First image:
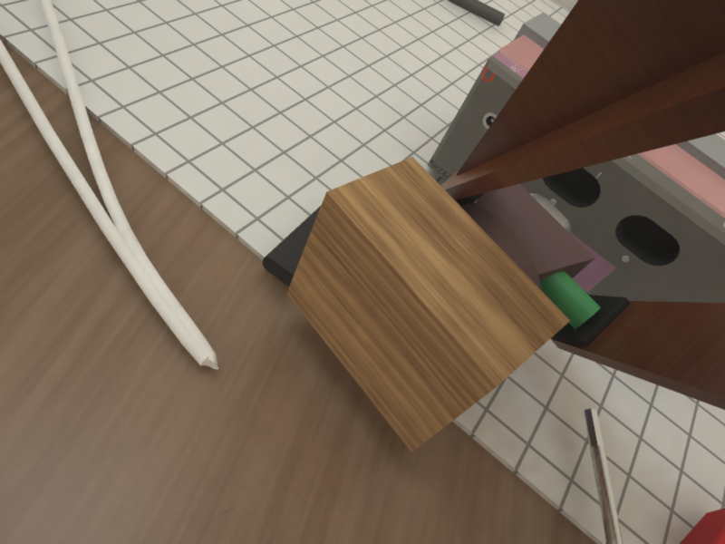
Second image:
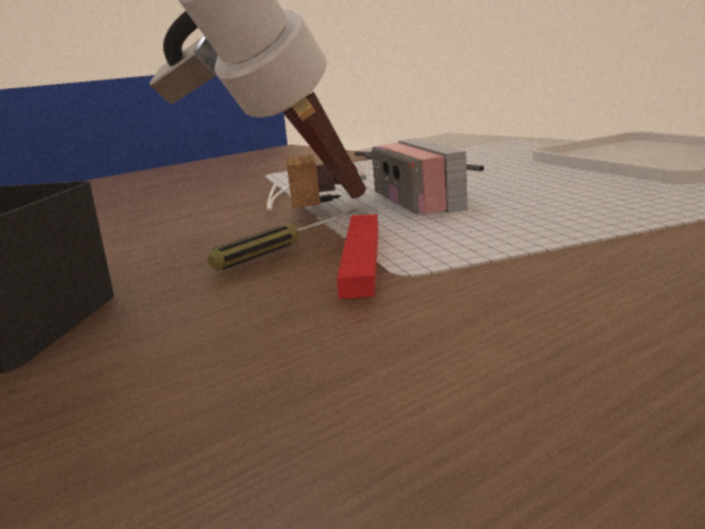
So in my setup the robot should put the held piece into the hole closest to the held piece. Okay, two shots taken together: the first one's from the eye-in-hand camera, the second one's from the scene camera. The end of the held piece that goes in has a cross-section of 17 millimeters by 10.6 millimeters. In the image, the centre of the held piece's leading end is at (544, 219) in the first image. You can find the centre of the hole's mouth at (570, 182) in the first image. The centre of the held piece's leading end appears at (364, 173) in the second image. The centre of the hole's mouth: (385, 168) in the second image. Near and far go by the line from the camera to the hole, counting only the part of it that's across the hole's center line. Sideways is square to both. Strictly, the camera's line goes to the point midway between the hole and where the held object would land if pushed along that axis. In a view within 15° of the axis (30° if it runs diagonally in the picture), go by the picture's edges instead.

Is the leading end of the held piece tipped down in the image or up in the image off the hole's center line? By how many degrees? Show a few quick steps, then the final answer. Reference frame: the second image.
Leading end at (364, 173)
50 mm back along its center line: (307, 180)
If it were straight, that would be at (308, 181)
The difference has a component of 1.2 px up in the image
At about 1.18 px/mm, that's 1.2 / 1.18 = 1.0 mm
Its tail end leans asin(1.0 / 50) = 1° that way, so its leading end points down in the image
Final answer: 1° down

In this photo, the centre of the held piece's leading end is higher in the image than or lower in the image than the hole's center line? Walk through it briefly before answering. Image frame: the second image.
Leading end at (364, 173), hole at (385, 168)
Gap along the axis ≈ 19.8 mm
Pushed straight in, it lands at (386, 170)
Its miss has a component of 2.2 px down in the image
Scale that way ≈ 1.15 px/mm
Offset = 2.2 / 1.15 = 1.9 mm
Final answer: lower

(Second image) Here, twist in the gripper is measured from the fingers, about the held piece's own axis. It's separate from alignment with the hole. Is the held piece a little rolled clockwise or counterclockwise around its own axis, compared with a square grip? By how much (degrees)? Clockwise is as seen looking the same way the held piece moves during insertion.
20° counterclockwise

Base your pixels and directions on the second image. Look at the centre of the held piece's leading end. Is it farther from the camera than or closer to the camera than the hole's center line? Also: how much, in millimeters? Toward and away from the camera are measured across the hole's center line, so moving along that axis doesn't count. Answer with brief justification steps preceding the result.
The second image: leading end at (364, 173), hole at (385, 168)
The first image: leading end at (544, 219), hole at (570, 182)
Let g be the gap along the axis, d the offset away from the second image's camera, and s the offset downward in the second image
s ≈ 1.9 mm
In the second image it looks 18.6 mm out along the axis: 0.95 g + 0.31 d = 18.6
In the first image it looks 1.1 mm across the axis (right is positive): -0.99 d + 0.15 s = 1.1
Solving: g = 19.8 mm, d = -0.8 mm
Final answer: 0.8 mm closer

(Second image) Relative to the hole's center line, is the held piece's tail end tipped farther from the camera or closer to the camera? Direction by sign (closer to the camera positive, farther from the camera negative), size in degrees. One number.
-11

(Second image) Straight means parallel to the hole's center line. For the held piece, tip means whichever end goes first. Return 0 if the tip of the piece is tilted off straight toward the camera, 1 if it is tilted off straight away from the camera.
0
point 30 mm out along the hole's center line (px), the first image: (530, 230)
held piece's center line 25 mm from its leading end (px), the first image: (491, 254)
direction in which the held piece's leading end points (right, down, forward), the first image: [0.72, -0.39, 0.58]
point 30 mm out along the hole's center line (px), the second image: (353, 172)
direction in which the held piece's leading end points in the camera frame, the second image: [0.99, -0.12, 0.06]
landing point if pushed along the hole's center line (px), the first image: (570, 188)
